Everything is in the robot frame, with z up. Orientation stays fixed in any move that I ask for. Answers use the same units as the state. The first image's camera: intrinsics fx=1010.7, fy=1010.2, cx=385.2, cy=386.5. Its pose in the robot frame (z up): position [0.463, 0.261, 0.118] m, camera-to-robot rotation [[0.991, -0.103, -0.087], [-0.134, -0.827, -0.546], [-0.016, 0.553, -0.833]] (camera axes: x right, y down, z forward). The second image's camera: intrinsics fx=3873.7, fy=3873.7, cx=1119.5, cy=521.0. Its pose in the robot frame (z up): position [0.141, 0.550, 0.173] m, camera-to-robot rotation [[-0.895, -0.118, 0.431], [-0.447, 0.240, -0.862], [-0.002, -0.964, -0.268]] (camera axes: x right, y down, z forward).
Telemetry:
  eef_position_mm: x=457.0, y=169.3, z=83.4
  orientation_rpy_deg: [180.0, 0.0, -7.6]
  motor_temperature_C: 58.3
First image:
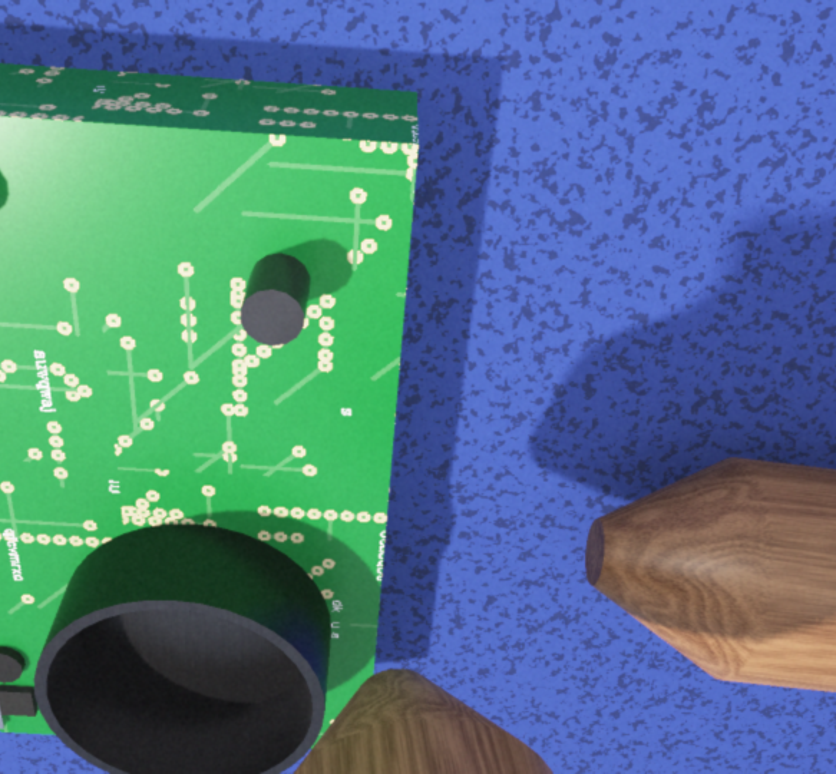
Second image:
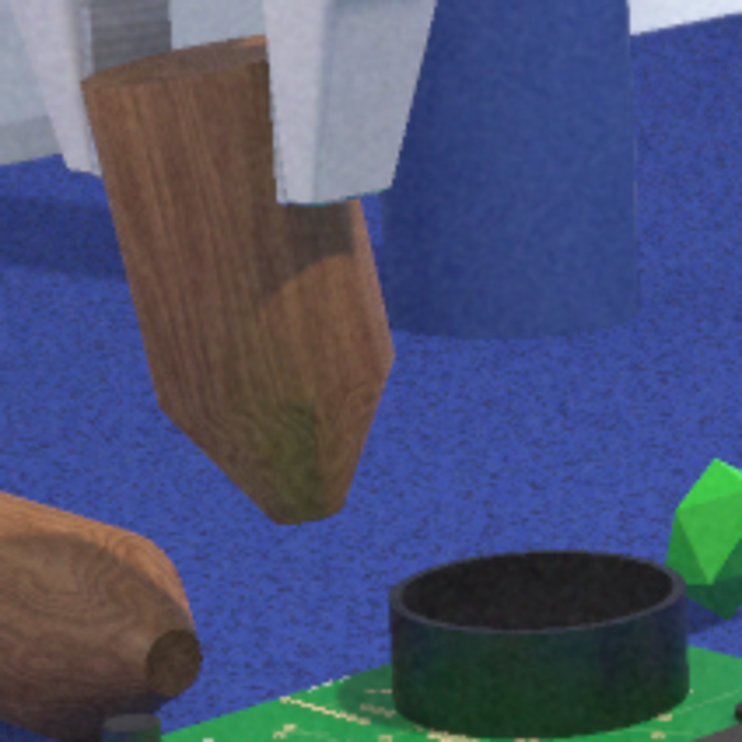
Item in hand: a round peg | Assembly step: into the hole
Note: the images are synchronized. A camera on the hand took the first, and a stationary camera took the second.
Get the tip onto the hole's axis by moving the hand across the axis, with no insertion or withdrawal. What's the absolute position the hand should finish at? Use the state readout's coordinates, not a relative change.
x=427.6, y=161.0, z=83.4
